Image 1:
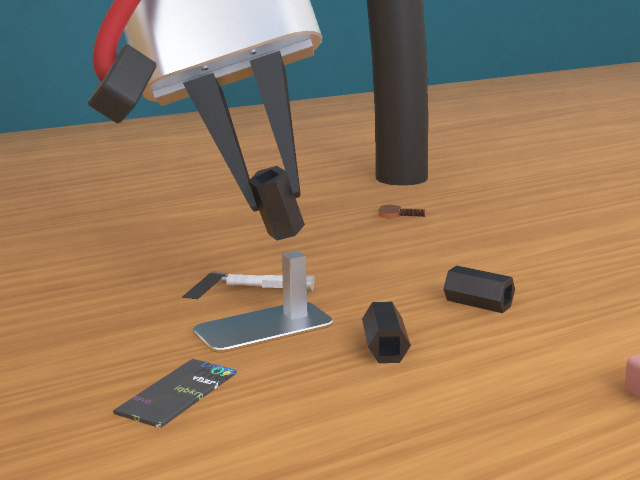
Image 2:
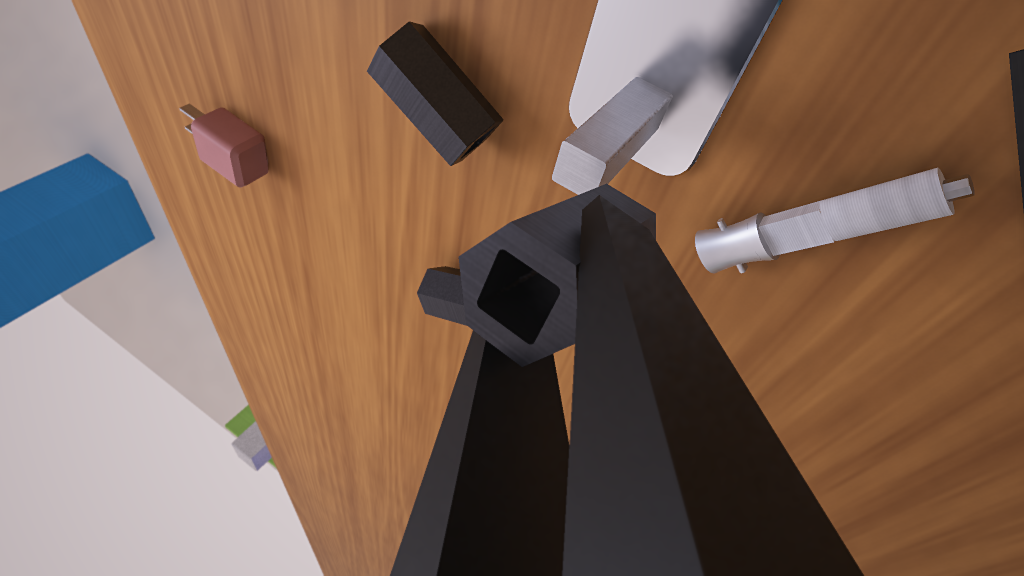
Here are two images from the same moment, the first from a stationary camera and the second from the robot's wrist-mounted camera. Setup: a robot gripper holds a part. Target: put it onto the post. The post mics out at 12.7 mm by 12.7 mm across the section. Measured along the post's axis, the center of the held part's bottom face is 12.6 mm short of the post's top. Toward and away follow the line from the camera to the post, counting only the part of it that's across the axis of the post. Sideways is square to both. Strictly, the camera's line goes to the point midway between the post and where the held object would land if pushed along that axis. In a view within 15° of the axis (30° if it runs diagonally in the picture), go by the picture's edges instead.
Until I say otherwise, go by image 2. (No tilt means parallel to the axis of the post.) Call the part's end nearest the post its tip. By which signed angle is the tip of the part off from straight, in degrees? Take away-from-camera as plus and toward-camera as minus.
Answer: +18°
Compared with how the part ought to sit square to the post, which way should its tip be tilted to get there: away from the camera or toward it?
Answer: Toward it
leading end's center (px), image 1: [286, 229]
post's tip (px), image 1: [293, 254]
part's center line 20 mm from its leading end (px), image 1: [277, 205]
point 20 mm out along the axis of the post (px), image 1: [293, 226]
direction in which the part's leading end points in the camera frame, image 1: [0.28, 0.81, 0.52]
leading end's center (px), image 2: [608, 239]
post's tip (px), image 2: [577, 172]
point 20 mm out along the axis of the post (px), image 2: [537, 212]
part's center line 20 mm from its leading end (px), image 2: [573, 262]
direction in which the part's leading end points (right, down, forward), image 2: [0.50, -0.31, 0.81]
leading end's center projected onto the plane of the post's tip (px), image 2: [630, 212]
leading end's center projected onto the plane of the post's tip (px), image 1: [287, 247]
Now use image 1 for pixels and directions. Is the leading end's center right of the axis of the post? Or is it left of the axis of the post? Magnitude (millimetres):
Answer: 4 mm left
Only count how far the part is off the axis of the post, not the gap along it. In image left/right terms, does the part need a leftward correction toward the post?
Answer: No
